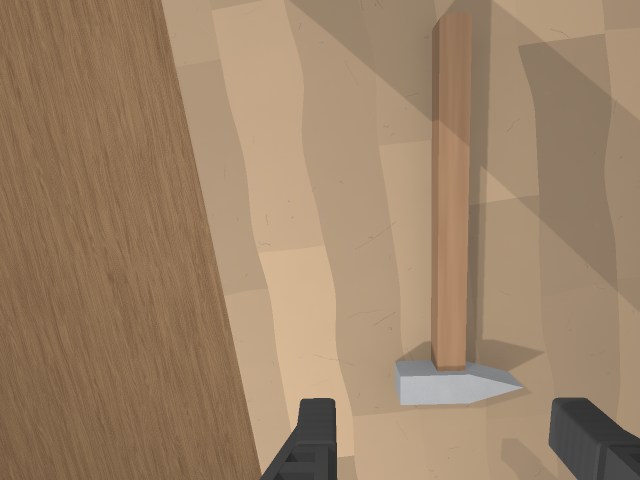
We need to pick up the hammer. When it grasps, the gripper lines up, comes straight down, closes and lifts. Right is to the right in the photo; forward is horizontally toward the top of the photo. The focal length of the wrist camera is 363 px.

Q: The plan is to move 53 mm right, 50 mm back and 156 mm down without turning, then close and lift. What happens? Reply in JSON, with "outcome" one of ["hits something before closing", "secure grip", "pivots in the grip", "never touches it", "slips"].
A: {"outcome": "secure grip"}

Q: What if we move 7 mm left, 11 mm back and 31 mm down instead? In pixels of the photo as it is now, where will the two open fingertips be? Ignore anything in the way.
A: (316, 394) and (480, 394)

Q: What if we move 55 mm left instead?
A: (153, 419) and (360, 419)

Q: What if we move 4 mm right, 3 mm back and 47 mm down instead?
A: (344, 356) and (492, 355)
